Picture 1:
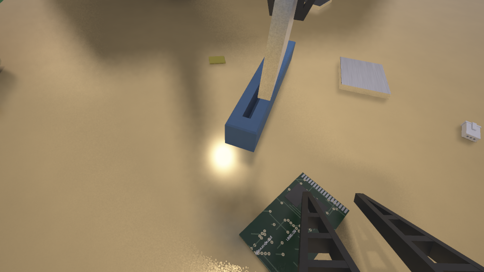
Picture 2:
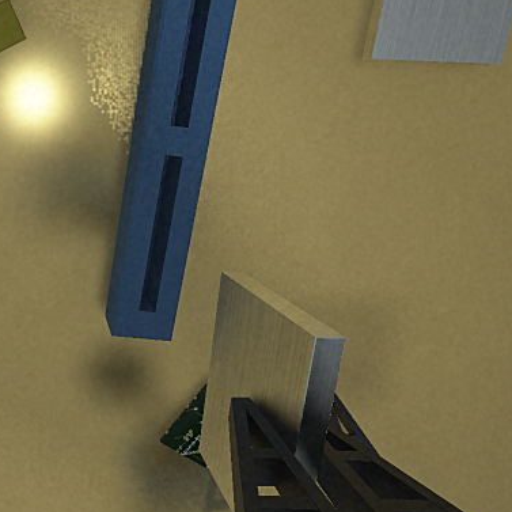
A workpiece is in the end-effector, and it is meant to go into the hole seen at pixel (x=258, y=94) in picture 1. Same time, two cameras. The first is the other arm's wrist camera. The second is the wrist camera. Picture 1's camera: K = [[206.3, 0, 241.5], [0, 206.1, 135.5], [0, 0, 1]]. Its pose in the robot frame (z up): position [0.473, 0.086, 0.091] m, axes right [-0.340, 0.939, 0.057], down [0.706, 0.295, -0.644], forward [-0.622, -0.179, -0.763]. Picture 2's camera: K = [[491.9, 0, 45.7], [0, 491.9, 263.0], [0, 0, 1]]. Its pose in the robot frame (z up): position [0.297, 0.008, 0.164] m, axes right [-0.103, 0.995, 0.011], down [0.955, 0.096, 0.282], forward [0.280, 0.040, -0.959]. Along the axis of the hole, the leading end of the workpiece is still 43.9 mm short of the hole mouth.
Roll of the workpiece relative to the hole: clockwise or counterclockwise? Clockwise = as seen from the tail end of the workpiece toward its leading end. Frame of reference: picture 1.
counterclockwise
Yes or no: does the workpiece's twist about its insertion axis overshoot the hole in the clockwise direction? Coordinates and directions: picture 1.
No
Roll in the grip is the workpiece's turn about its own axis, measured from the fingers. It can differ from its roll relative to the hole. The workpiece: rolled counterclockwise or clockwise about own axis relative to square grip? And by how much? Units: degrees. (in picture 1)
0°
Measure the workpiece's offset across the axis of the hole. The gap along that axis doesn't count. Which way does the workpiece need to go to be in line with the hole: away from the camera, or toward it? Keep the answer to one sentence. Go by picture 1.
It needs to go away from the camera.
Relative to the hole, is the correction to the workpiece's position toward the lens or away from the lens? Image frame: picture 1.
Away from the lens
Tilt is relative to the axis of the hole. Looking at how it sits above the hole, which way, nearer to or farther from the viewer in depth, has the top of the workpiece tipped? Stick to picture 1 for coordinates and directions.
Away from the viewer
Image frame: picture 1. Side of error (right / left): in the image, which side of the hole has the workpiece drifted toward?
Right
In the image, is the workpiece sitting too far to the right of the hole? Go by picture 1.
Yes
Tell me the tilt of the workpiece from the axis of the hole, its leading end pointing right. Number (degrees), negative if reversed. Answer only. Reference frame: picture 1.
-1
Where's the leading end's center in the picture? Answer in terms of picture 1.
(274, 69)
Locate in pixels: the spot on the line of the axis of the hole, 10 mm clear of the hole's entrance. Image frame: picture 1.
(259, 84)
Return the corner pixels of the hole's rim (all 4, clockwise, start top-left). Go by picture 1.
(264, 74), (271, 75), (250, 118), (242, 116)
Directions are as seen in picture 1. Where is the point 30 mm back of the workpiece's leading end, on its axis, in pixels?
(287, 11)
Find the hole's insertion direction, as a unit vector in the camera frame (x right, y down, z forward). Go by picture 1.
[-0.06, 0.64, 0.76]
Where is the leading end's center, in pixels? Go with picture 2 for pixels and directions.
(219, 365)
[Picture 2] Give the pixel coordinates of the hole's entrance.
(159, 237)
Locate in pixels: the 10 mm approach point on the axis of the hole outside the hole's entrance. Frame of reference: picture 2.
(166, 243)
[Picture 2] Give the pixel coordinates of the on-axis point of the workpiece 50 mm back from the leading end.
(305, 469)
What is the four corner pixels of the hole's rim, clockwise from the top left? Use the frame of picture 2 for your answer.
(165, 154), (183, 156), (155, 312), (138, 310)
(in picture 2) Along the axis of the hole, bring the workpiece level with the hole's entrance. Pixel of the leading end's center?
(180, 312)
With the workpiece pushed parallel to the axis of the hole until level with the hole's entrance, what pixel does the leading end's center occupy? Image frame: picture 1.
(263, 121)
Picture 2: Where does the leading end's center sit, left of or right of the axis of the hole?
right
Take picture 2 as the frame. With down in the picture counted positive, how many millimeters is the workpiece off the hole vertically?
30.8 mm
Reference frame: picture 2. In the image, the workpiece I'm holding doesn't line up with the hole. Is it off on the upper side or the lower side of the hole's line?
lower
